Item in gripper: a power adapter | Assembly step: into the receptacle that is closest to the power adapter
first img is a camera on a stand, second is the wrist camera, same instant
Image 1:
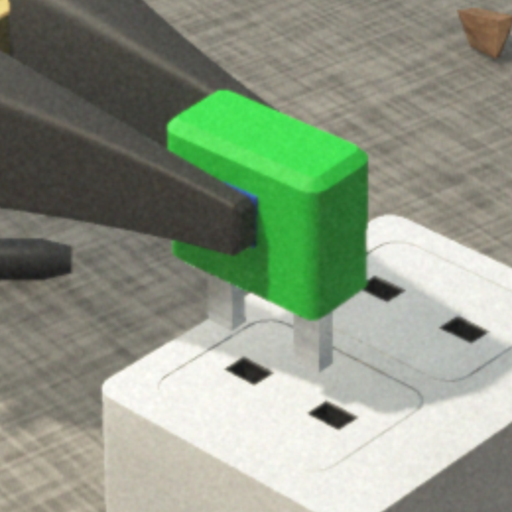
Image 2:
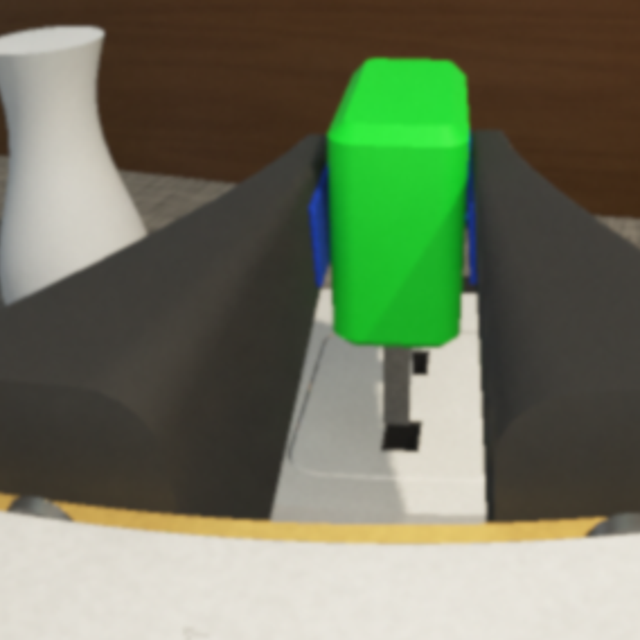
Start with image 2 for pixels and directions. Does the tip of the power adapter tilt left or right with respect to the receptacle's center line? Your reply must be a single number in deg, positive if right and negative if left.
-2

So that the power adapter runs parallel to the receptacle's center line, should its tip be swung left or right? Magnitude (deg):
right, 2°

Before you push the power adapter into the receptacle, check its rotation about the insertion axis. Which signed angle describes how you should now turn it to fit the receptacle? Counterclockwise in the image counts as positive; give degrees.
-2°

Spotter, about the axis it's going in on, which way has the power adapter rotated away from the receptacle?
Counterclockwise

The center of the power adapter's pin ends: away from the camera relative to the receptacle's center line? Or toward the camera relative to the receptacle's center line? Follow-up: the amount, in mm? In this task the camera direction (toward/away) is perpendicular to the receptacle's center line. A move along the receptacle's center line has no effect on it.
toward, 5.8 mm

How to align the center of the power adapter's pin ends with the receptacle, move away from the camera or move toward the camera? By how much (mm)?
away, 5.8 mm
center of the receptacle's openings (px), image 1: [290, 392]
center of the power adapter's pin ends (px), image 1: [269, 343]
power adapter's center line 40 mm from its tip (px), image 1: [267, 169]
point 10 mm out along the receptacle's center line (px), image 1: [291, 350]
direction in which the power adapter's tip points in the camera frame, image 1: [0.04, 0.79, 0.61]
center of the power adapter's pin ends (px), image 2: [401, 374]
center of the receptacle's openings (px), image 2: [407, 396]
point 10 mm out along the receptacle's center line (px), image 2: [406, 349]
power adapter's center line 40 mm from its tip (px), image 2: [403, 142]
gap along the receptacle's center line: 8.9 mm
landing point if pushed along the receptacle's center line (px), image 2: [402, 416]
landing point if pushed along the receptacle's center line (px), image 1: [269, 380]

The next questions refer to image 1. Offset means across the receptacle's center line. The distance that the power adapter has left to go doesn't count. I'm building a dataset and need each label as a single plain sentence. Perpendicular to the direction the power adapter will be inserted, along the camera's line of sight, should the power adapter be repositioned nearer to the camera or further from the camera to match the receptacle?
It should be repositioned nearer to the camera.

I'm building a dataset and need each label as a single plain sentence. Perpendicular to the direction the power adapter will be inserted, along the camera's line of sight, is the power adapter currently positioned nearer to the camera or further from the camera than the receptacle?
It is positioned further from the camera.
